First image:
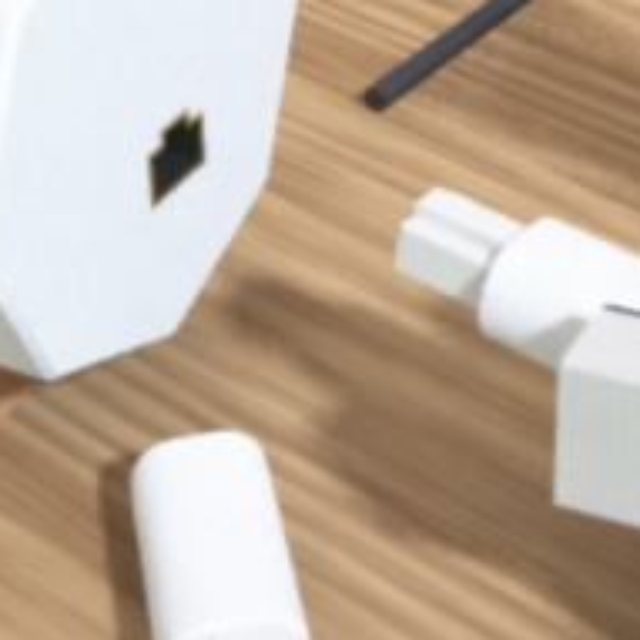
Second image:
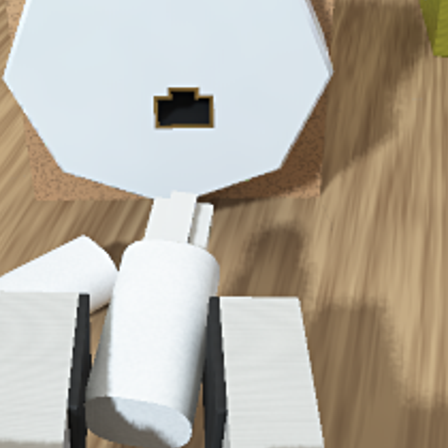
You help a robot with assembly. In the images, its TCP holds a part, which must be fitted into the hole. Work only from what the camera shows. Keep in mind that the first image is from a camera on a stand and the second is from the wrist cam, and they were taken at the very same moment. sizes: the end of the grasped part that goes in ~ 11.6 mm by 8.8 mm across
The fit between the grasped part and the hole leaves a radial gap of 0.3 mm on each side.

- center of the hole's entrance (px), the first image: (177, 159)
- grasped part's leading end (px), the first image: (421, 228)
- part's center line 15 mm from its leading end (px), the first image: (515, 274)
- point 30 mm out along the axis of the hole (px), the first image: (367, 212)
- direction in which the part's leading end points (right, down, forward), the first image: [-0.84, -0.35, 0.41]
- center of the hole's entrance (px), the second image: (183, 112)
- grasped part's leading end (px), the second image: (183, 212)
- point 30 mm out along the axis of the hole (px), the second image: (180, 186)
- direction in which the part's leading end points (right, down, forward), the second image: [0.16, -0.73, 0.67]
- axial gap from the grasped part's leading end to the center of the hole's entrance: 37.8 mm
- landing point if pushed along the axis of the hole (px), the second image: (187, 114)
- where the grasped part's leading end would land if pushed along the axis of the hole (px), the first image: (180, 160)

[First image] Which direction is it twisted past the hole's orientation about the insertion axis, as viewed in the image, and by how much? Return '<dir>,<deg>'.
clockwise,4

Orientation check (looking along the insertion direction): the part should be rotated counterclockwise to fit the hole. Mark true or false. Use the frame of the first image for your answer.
True

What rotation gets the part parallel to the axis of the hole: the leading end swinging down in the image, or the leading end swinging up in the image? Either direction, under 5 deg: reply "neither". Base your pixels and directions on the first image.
down

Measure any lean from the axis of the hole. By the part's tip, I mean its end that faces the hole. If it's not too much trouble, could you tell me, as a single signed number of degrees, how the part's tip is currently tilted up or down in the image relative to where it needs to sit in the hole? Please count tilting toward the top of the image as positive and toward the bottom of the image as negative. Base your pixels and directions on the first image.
+9°

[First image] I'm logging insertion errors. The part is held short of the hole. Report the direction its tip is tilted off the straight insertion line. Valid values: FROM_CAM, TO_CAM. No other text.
FROM_CAM

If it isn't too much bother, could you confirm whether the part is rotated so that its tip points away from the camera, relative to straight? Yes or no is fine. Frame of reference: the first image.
Yes

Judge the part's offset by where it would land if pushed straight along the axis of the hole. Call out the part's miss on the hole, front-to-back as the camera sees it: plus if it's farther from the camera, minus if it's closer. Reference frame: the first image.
+1.0 mm
